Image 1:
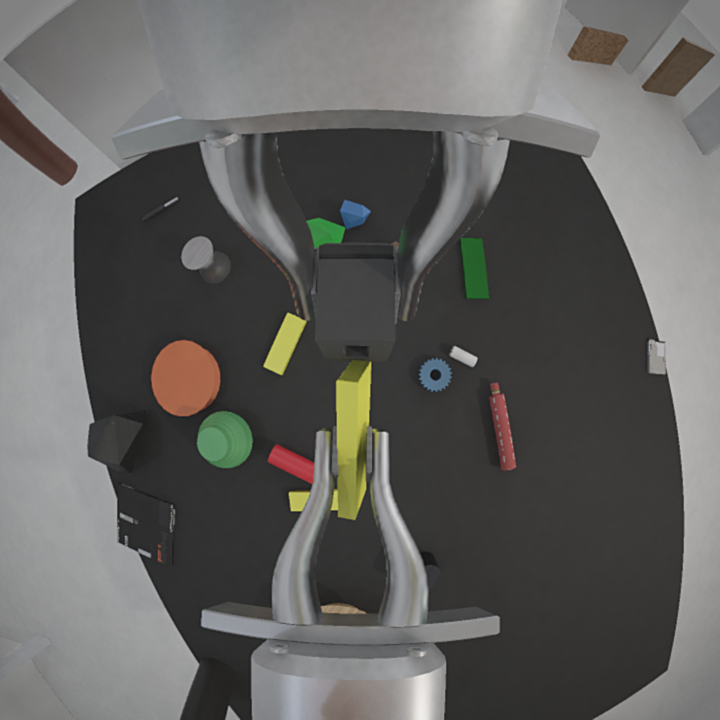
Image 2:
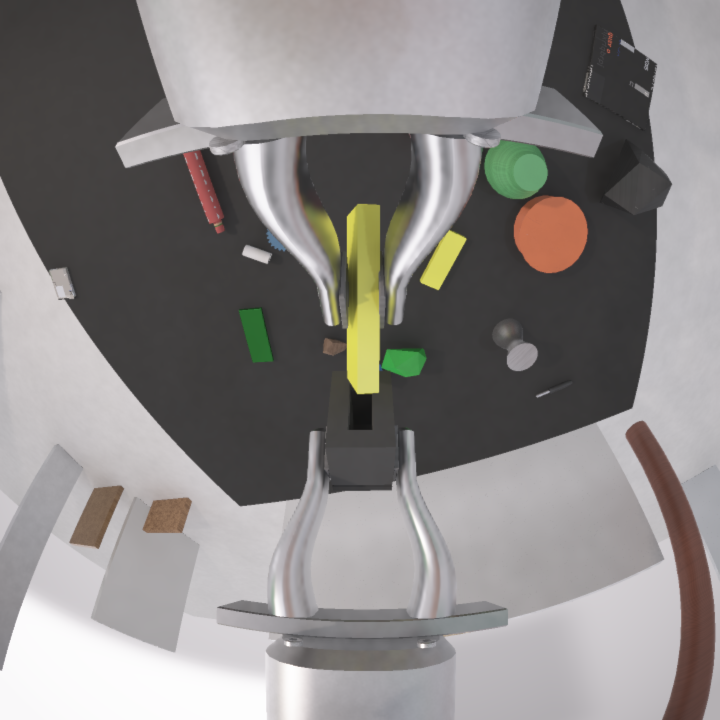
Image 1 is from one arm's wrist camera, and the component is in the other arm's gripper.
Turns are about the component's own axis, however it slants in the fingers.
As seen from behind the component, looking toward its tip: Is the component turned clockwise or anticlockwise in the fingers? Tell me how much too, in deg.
13° anticlockwise
